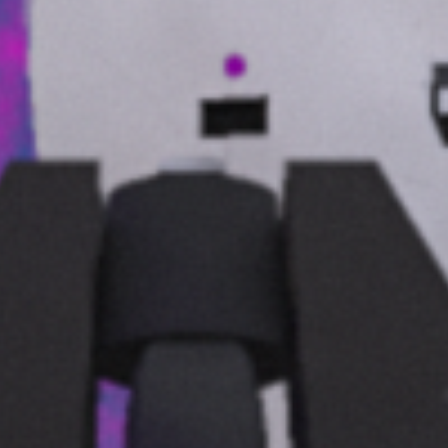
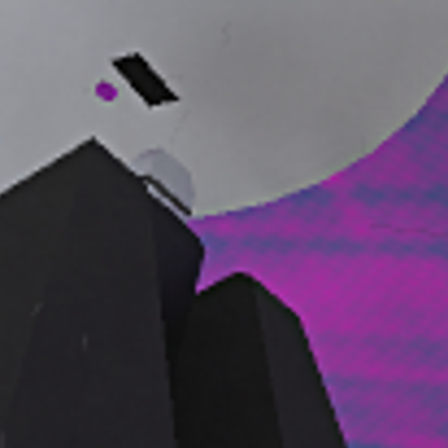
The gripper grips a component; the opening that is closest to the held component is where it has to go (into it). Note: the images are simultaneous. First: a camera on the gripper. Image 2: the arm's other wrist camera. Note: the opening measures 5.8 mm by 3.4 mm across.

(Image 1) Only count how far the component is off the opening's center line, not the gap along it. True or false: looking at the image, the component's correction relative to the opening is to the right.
True
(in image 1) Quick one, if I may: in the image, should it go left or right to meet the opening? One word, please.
right
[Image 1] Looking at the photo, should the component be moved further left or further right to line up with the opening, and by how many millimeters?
Further right, 4.8 mm
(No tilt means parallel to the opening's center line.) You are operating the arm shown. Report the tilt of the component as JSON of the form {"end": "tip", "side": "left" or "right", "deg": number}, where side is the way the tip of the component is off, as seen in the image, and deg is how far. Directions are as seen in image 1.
{"end": "tip", "side": "right", "deg": 7}
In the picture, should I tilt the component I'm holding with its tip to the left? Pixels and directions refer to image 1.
Yes
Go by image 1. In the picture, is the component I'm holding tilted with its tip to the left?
No
